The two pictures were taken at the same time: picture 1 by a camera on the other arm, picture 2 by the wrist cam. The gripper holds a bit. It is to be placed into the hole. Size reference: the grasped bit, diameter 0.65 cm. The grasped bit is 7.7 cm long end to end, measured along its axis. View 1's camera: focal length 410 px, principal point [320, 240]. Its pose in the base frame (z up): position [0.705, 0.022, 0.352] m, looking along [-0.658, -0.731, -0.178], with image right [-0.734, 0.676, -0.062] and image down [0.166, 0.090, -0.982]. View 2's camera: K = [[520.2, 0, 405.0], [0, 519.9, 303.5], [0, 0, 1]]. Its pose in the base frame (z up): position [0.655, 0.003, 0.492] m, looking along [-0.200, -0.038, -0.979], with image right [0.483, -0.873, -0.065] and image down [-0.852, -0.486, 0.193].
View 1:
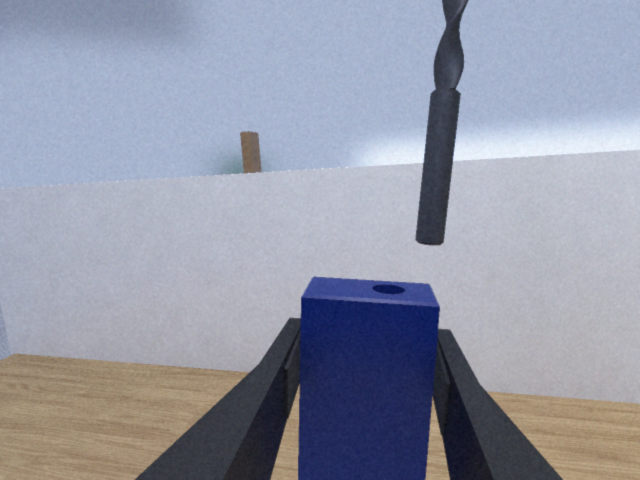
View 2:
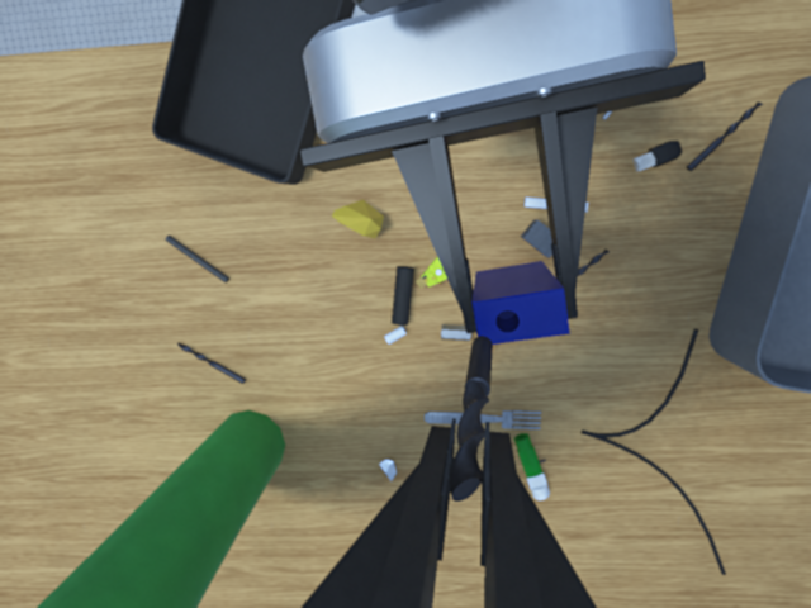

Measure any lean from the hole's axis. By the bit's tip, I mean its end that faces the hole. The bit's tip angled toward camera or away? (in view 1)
toward
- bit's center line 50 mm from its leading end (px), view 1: [454, 16]
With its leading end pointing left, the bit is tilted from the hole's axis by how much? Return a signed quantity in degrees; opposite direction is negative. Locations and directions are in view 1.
2
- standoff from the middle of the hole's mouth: 11 mm
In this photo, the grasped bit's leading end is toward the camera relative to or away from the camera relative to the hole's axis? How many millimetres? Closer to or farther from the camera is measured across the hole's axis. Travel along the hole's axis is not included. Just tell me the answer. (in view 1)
away, 4 mm
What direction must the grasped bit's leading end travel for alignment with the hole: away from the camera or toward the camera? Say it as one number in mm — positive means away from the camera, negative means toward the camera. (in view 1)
-4
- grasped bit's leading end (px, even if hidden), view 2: [482, 345]
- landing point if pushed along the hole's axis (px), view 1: [425, 286]
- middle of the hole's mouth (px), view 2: [507, 321]
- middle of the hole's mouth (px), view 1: [388, 289]
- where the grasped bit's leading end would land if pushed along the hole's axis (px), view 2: [482, 336]
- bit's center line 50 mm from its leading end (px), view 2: [473, 419]
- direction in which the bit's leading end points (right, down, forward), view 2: [0.18, -0.26, 0.95]
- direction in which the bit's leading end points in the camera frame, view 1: [-0.07, 0.99, 0.15]
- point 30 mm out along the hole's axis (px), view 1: [396, 158]
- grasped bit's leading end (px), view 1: [429, 243]
